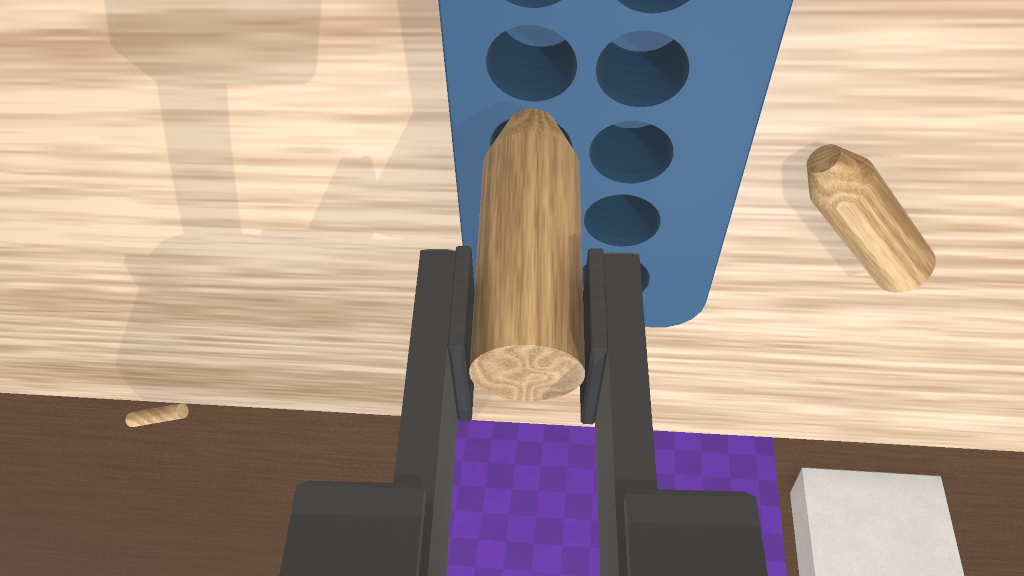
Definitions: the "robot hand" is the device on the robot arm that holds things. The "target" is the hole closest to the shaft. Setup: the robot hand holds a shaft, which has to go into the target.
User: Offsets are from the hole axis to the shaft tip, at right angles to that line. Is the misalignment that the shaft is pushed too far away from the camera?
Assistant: Yes

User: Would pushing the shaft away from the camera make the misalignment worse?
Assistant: Yes

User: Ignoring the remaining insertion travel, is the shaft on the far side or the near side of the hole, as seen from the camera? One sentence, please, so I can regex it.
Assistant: It is on the far side.

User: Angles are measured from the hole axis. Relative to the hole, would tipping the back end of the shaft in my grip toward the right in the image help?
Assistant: No

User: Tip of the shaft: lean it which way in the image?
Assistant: Right

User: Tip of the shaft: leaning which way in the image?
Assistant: Left

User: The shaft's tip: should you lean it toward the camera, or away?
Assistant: away

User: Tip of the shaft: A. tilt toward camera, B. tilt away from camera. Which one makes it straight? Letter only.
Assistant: B

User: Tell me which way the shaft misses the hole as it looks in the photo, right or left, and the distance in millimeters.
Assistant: Right, 1.7 millimeters

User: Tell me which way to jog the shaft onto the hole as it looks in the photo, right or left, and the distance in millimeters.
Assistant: Left, 1.7 millimeters

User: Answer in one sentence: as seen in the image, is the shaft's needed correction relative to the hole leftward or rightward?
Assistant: Its needed correction is leftward.
